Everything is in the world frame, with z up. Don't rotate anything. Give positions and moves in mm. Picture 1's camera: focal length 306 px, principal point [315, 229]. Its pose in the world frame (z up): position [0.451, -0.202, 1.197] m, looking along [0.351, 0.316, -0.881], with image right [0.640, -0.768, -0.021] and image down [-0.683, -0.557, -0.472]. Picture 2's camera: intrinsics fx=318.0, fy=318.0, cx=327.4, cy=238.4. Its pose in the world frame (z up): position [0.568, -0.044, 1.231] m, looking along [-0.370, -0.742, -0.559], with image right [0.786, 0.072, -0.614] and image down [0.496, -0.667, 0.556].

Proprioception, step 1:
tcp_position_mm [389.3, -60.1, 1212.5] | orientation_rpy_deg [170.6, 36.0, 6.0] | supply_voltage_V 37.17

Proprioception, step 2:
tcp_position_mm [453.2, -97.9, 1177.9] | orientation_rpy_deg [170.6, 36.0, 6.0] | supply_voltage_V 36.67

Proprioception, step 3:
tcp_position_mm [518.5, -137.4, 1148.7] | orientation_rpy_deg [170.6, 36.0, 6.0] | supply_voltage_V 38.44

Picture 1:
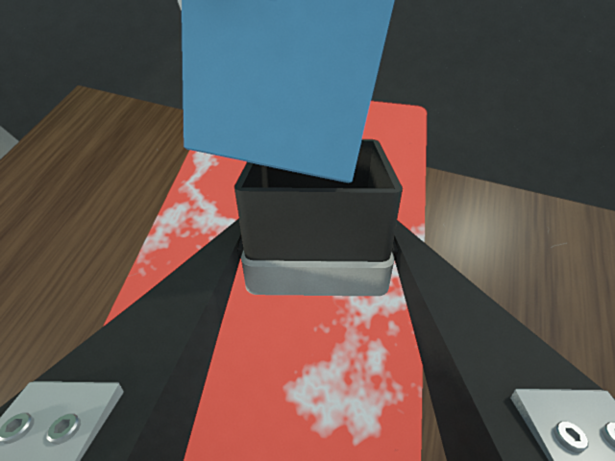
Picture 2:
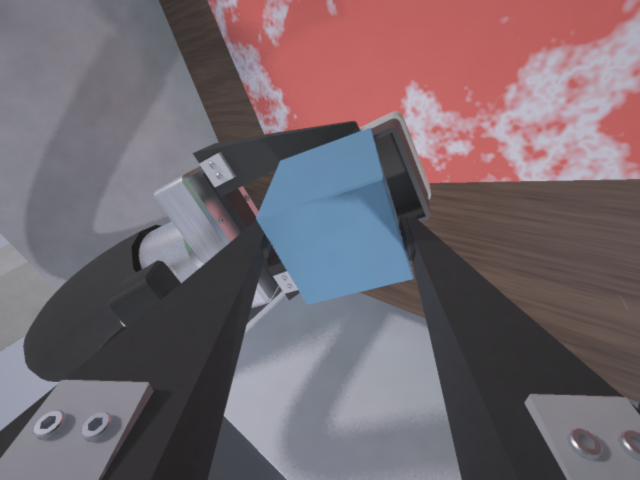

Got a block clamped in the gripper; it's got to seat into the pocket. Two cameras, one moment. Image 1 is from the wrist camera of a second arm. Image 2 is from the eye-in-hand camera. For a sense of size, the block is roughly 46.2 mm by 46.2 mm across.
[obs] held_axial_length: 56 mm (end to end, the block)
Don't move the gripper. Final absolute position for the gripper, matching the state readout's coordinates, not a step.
[518.5, -137.4, 1148.7]
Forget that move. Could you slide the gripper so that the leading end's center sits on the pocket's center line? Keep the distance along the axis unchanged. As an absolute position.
[531.9, -140.9, 1144.1]
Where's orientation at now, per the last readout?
[170.6, 36.0, 6.0]
